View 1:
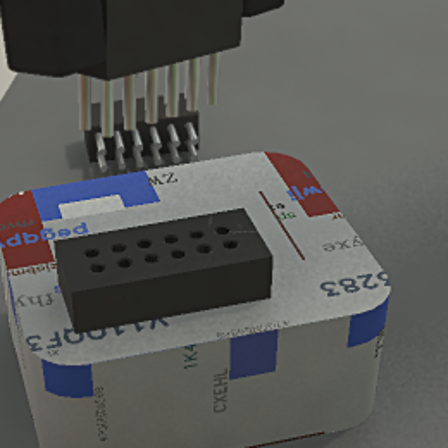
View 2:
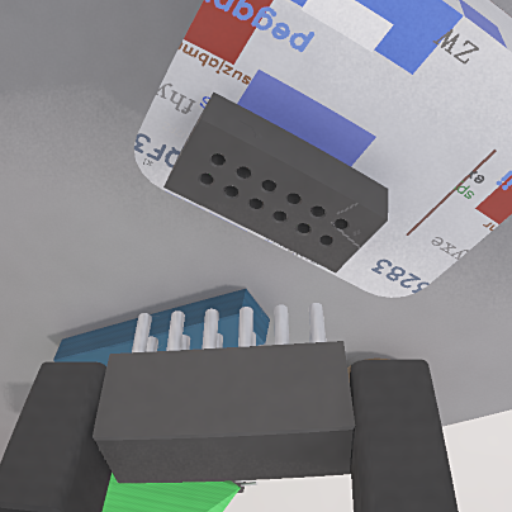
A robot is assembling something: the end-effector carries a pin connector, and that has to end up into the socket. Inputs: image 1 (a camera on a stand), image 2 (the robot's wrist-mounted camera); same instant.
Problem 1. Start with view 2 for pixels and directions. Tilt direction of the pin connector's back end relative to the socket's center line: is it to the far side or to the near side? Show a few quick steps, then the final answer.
If it were straight, the pin connector would be seen about 53° from end-on
It's seen about 45° from end-on
Its back end leans 53 - 45 = 8° to the near side, so its leading end points to the far side
Answer: near side

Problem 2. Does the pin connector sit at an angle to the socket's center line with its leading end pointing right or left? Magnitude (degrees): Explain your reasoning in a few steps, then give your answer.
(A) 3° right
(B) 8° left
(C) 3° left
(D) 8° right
Leading end at [231, 324]
20 mm back along its center line: [226, 436]
If it were straight, that would be at [202, 443]
The difference has a component of 21.9 px right
At about 7.75 px/mm, that's 21.9 / 7.75 = 2.8 mm
Its back end leans asin(2.8 / 20) = 8° that way, so its leading end points left
Answer: B

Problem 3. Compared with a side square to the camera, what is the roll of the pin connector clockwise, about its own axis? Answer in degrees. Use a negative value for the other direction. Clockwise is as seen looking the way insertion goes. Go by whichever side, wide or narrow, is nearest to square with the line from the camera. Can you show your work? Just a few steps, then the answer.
Across its leading end, its midline runs from [148, 329] to [315, 319]
Square to the camera, that would run from [147, 321] to [314, 328]
So it's rolled about 8° counterclockwise
Answer: -8

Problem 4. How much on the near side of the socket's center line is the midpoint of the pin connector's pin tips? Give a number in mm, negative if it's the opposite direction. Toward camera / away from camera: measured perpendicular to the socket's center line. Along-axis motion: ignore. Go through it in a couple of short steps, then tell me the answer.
View 2: leading end at [231, 324], socket at [274, 202]
View 1: leading end at [150, 115], socket at [161, 248]
Let g be the gap along the axis, d the offset away from view 2's camera, and s the offset to the right in view 2
s ≈ -2.2 mm
In view 2 it looks 19.2 mm out along the axis: 0.64 g + 0.77 d + 0.01 s = 19.2
In view 1 it looks 22.0 mm out along the axis: 0.83 g - 0.47 d + 0.29 s = 22.0
Solving: g = 28.2 mm, d = 1.6 mm
Answer: -1.6

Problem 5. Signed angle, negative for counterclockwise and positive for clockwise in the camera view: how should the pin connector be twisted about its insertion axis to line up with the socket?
32°
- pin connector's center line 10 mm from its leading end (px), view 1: [151, 54]
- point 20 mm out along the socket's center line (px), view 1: [158, 151]
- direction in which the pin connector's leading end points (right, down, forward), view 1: [0.00, 0.85, 0.53]
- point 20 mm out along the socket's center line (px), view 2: [255, 282]
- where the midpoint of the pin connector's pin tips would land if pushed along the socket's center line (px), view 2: [261, 205]
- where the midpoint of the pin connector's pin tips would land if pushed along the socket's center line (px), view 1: [155, 256]

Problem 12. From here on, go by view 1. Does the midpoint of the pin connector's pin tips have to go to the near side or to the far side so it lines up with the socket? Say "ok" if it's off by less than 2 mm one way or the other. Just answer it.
far side

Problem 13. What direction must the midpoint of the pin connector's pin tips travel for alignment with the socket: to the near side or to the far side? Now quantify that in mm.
2.4 mm to the far side

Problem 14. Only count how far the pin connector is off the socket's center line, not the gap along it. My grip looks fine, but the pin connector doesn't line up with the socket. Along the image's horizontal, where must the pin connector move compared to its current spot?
To the right of it.

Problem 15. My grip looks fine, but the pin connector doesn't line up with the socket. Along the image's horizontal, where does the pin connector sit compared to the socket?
To the left of it.
